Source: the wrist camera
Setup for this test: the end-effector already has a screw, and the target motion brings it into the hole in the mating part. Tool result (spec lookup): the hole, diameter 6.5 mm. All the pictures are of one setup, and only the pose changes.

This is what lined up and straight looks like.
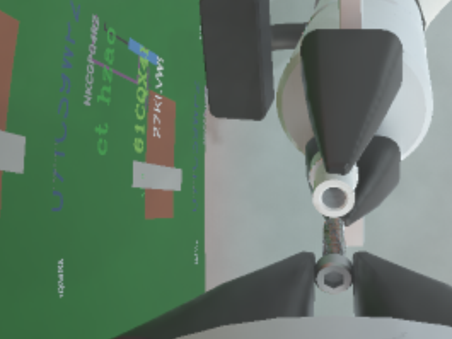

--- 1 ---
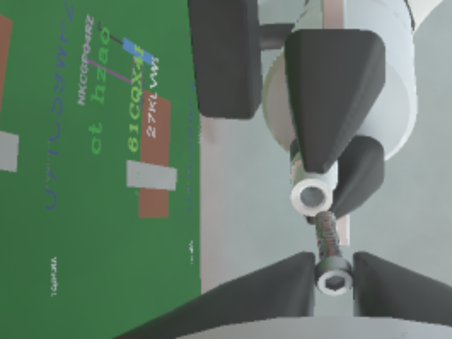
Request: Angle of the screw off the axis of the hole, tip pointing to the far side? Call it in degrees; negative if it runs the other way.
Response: -6
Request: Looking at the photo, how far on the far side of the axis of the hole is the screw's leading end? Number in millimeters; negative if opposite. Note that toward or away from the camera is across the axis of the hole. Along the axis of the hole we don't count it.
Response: -2
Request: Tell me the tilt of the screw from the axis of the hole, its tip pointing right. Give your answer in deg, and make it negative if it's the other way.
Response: -6
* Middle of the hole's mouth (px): [311, 197]

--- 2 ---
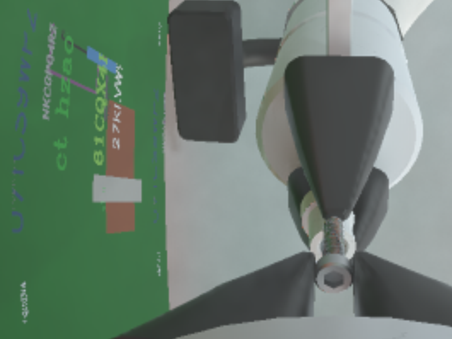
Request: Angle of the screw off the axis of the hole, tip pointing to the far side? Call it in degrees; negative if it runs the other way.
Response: +1
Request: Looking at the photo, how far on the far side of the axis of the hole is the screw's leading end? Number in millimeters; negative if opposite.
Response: -7
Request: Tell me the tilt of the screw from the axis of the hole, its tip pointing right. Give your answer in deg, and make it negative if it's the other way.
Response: +5
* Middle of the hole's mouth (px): [333, 247]

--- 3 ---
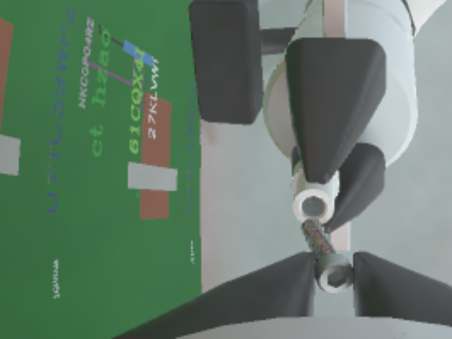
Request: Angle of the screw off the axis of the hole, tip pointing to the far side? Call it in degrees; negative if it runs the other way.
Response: +2
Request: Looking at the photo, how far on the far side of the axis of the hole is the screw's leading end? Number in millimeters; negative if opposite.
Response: -4
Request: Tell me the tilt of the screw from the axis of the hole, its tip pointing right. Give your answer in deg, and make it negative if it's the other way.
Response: -14
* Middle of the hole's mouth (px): [313, 207]

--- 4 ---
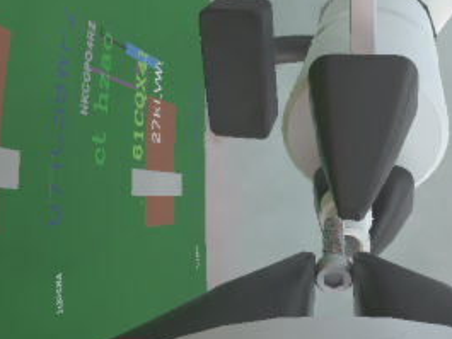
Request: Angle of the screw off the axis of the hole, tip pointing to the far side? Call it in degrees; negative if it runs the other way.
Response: 0
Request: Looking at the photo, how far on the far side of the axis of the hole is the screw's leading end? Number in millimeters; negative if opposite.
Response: -8
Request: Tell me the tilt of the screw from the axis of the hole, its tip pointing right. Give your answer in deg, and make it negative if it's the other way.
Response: 0
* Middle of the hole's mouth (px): [347, 247]
